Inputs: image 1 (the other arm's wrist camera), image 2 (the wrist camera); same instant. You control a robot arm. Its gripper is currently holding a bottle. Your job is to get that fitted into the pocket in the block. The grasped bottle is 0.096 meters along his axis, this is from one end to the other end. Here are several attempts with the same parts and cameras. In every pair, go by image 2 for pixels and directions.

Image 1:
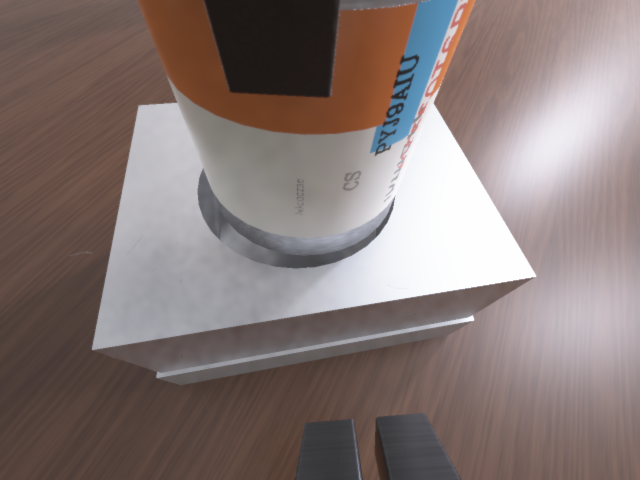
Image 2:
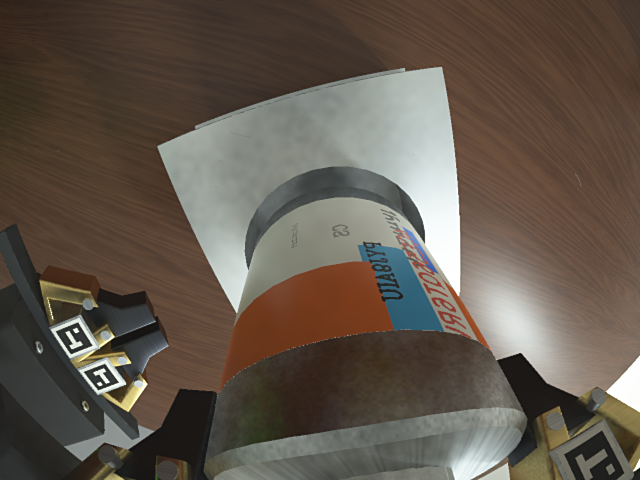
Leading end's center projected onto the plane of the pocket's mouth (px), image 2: [336, 263]
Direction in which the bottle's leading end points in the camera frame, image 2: [-0.04, -0.46, 0.89]

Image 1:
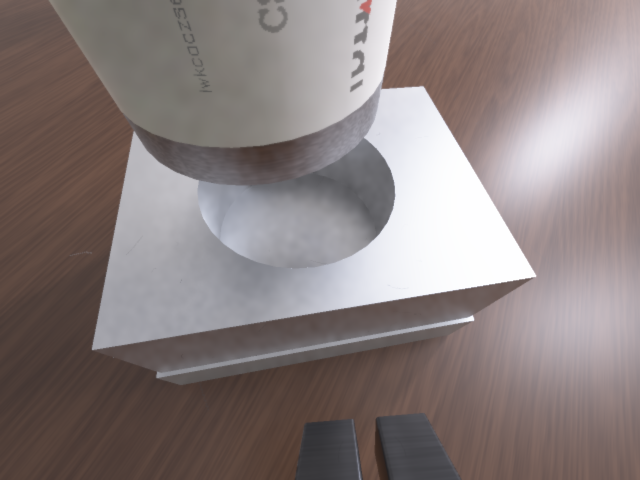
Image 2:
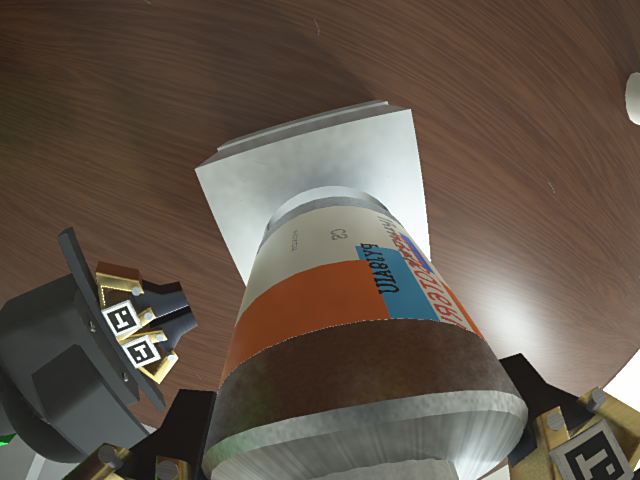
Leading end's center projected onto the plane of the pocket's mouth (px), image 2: [330, 236]
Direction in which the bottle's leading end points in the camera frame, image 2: [-0.05, -0.39, 0.92]

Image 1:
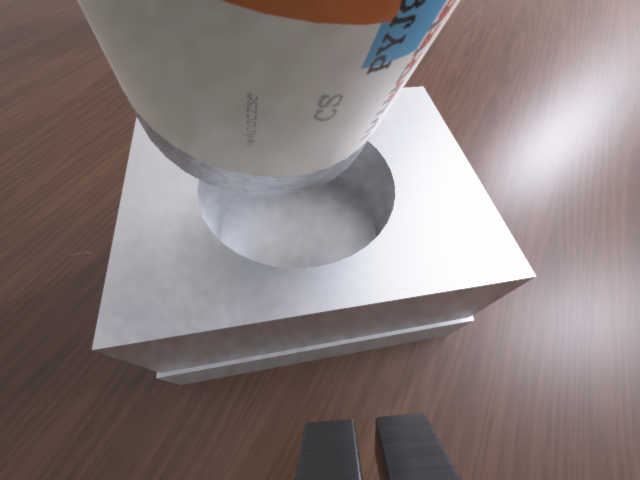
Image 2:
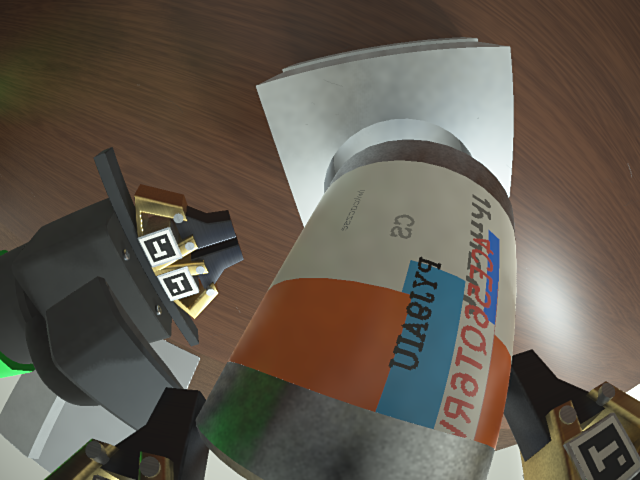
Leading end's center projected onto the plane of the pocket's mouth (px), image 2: [411, 176]
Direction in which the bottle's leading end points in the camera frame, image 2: [0.38, -0.72, 0.58]

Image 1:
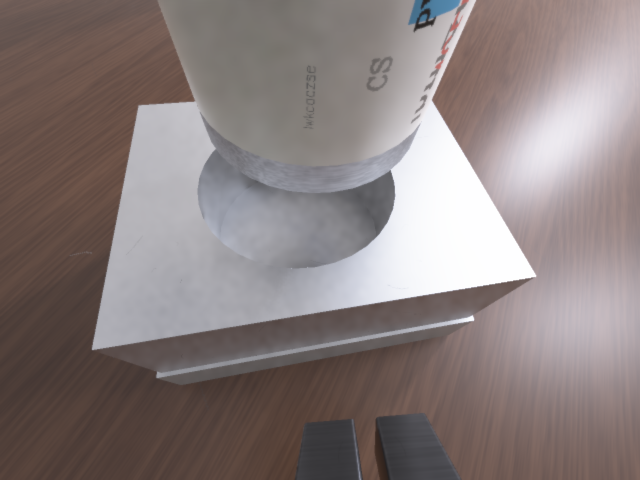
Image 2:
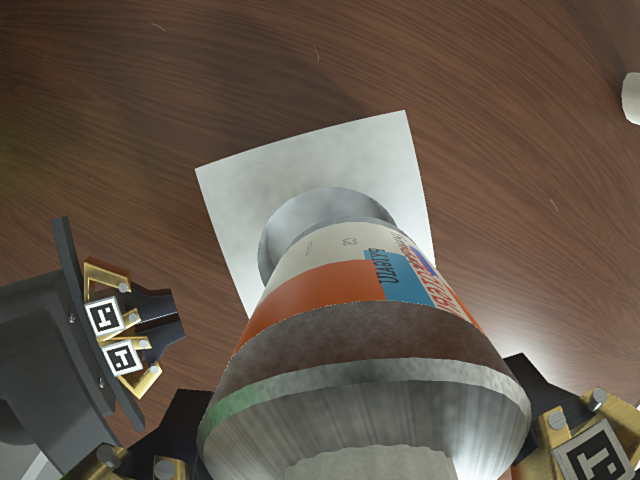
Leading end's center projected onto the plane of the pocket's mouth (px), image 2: [345, 268]
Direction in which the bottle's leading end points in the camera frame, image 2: [0.05, -0.26, 0.96]

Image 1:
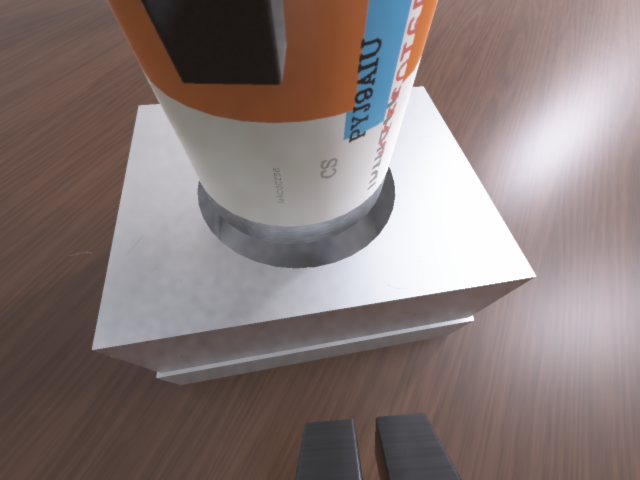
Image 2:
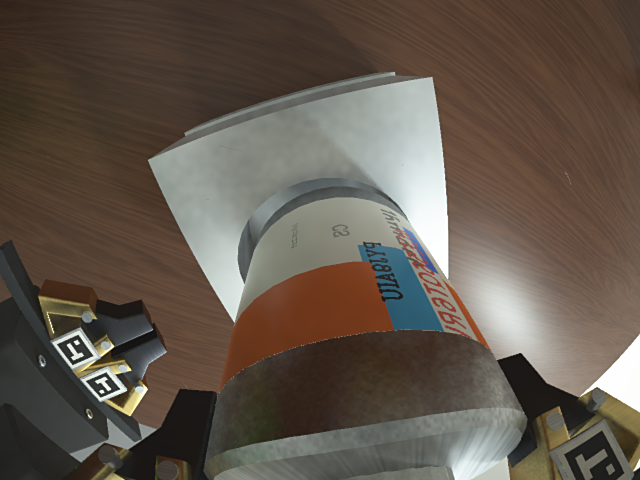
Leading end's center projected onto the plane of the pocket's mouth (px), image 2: [336, 260]
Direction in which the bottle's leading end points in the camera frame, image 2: [-0.04, -0.46, 0.89]

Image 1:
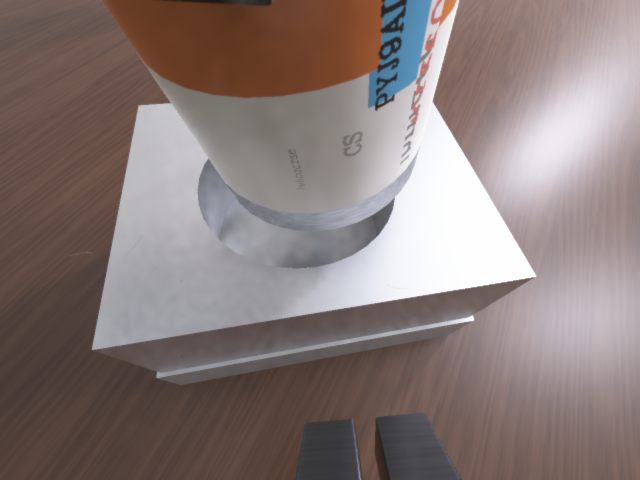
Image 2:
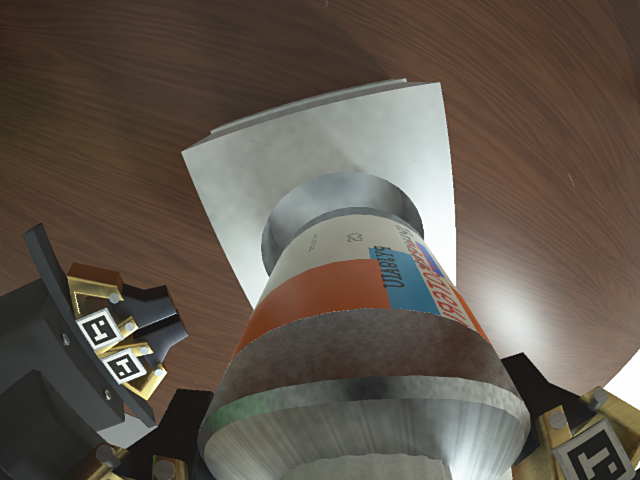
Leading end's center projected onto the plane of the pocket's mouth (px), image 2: [351, 265]
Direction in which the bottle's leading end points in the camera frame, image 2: [0.07, -0.32, 0.94]
